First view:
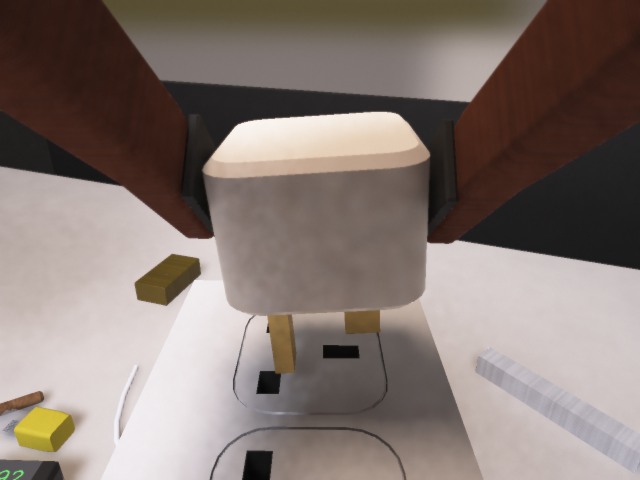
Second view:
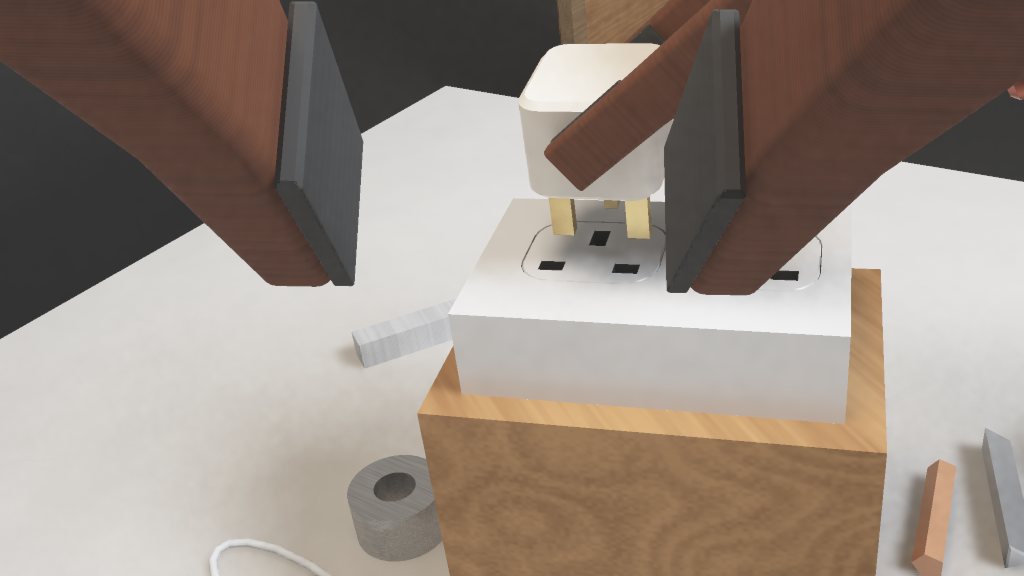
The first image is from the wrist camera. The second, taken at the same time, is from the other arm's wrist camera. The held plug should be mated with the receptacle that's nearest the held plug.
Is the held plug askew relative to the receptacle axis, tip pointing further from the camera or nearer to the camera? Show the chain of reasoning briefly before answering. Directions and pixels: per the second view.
If it were straight, the held plug would be seen about 62° from end-on
It's seen about 57° from end-on
Its top leans 62 - 57 = 5° nearer to the camera, so its tip points further from the camera
So: Further

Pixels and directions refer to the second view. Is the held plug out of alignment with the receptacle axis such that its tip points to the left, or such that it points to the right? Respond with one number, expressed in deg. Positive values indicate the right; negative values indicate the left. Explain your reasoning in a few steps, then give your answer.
Tip at [608, 216]
30 mm back along its center line: [600, 125]
If it were straight, that would be at [602, 121]
The difference has a component of 1.7 px to the left
At about 3.59 px/mm, that's 1.7 / 3.59 = 0.5 mm
Its top leans asin(0.5 / 30) = 1° that way, so its tip points to the right
So: 1

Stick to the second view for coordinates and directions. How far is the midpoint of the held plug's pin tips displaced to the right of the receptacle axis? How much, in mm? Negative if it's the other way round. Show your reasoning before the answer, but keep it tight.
Tip at [608, 216], receptacle at [594, 250]
Gap along the axis ≈ 9.4 mm
Pushed straight in, it lands at [610, 243]
Its miss has a component of 16.5 px to the right
Scale that way ≈ 3.36 px/mm
Offset = 16.5 / 3.36 = 4.9 mm
So: 4.9

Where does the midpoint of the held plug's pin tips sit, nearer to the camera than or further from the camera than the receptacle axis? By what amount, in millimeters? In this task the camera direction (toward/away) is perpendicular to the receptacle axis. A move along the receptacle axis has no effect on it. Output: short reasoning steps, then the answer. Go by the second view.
The second view: tip at [608, 216], receptacle at [594, 250]
The first view: tip at [330, 330], receptacle at [311, 351]
Let g be the gap along the axis, d the offset away from the second view's camera, and s the offset to the right in the second view
s ≈ 4.9 mm
In the second view it looks 9.9 mm out along the axis: 0.87 g + 0.5 d = 9.9
In the first view it looks 4.5 mm across the axis (right is positive): 0.98 d + 0.22 s = 4.5
Solving: g = 9.4 mm, d = 3.5 mm
So: 3.5 mm further
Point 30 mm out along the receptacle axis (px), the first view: [311, 244]
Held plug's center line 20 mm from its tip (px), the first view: [324, 255]
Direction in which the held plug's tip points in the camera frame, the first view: [0.07, 0.90, 0.44]
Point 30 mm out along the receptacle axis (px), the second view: [587, 159]
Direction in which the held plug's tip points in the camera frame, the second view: [0.13, 0.80, 0.59]
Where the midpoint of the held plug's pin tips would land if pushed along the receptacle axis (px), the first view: [329, 362]
